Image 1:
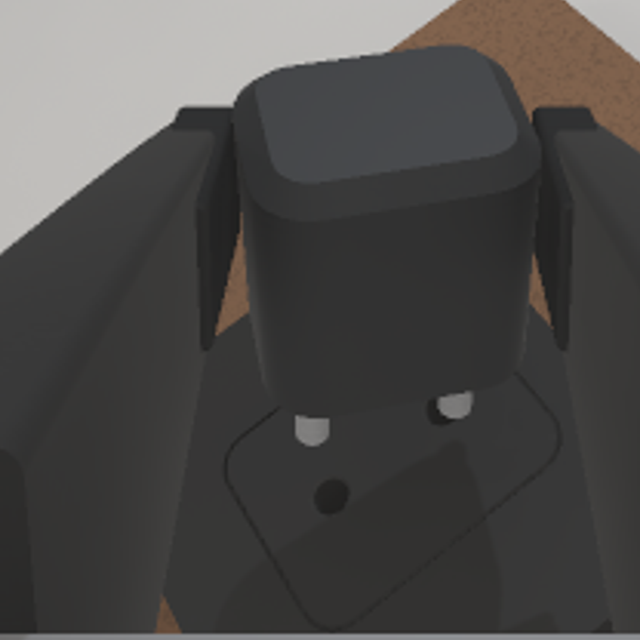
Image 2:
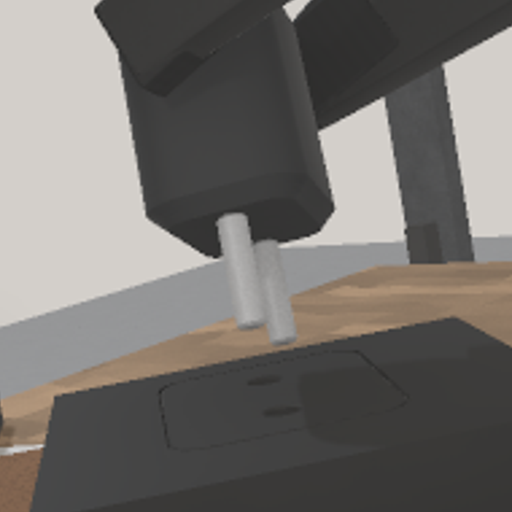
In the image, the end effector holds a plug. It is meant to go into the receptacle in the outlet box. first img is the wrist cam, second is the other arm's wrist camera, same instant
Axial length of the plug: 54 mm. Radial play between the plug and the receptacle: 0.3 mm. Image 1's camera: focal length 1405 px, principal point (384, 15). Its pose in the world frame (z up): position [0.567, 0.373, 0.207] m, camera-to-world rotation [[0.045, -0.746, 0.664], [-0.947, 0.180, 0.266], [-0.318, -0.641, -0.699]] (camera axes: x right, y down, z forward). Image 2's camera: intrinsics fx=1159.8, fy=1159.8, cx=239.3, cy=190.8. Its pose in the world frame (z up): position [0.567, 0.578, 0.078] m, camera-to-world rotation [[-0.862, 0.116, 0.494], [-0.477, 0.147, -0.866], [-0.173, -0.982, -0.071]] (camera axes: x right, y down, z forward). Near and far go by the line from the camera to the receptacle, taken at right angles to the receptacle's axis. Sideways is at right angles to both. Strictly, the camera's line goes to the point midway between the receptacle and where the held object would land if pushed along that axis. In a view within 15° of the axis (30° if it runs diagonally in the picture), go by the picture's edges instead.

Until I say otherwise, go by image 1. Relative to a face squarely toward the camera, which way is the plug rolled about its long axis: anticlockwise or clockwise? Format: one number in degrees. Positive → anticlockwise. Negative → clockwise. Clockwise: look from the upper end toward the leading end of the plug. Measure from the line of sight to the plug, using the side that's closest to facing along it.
12.6
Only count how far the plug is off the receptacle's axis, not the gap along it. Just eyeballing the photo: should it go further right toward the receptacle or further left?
It should go further left.
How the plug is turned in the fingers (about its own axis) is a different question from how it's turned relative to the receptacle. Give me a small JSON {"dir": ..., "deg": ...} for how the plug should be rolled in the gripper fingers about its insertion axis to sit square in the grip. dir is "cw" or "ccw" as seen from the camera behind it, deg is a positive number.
{"dir": "cw", "deg": 12.6}
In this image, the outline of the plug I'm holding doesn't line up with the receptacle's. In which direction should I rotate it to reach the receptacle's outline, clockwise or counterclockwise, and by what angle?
Counterclockwise, 18.3°.
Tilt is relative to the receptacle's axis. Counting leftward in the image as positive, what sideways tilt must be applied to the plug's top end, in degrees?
21.2°
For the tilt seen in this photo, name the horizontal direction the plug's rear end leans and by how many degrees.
Right, 21.2°
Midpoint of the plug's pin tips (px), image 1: (384, 420)
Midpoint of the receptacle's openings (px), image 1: (386, 451)
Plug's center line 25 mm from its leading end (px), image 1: (384, 290)
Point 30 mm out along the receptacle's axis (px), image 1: (307, 345)
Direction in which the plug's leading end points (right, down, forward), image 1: [0.00, 0.80, 0.60]
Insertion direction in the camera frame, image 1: [0.32, 0.64, 0.70]
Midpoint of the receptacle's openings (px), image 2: (273, 394)
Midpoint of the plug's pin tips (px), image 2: (269, 335)
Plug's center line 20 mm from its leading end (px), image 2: (243, 207)
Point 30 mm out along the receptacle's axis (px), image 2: (237, 191)
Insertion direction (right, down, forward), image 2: [0.17, 0.98, 0.07]
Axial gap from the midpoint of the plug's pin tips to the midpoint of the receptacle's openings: 8.1 mm
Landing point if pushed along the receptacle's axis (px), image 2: (279, 389)
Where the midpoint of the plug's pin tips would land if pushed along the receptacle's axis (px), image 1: (403, 447)
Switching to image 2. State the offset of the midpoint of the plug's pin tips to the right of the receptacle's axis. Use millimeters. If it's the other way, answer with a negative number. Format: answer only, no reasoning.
0.9
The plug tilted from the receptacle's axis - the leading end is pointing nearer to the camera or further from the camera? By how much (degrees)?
21.2 deg nearer
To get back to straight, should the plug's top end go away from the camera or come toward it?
Toward
